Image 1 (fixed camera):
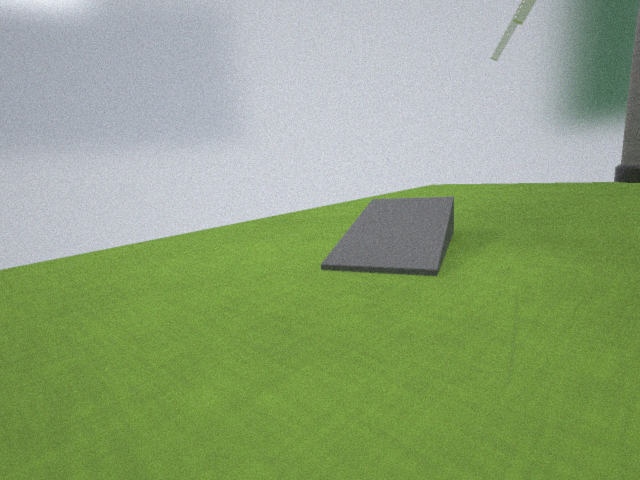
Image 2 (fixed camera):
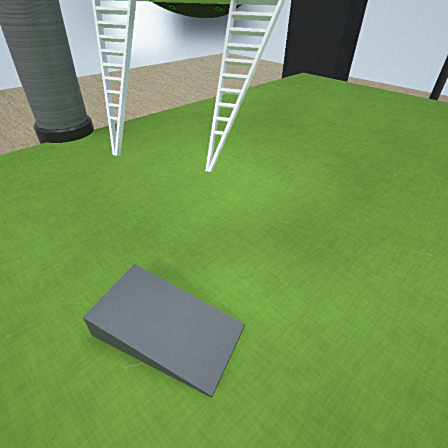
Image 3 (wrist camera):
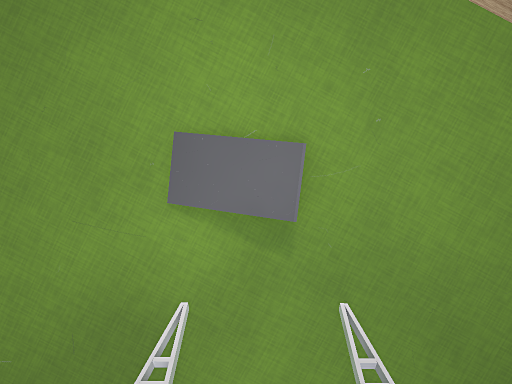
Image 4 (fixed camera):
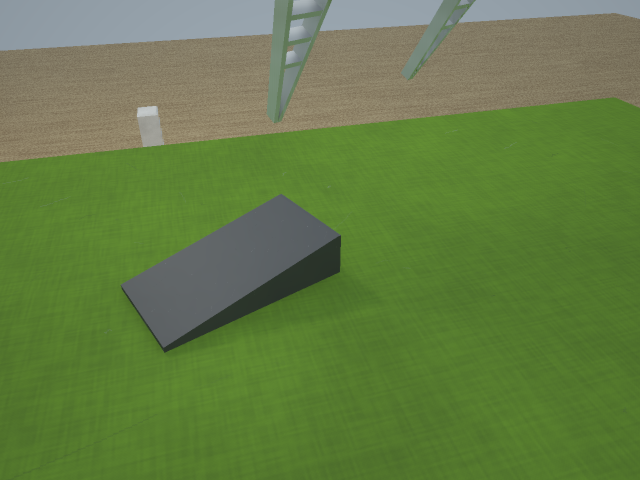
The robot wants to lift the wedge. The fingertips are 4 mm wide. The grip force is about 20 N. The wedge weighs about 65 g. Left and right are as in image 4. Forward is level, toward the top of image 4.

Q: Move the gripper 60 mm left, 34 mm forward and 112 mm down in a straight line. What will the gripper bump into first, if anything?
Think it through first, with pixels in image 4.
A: Path of the gripper's tip: (347, 94) to (226, 280)
Height above the table: 106 mm to -6 mm
After 97 mm, a finger hits the wedge at (306, 221).
Answer: The wedge
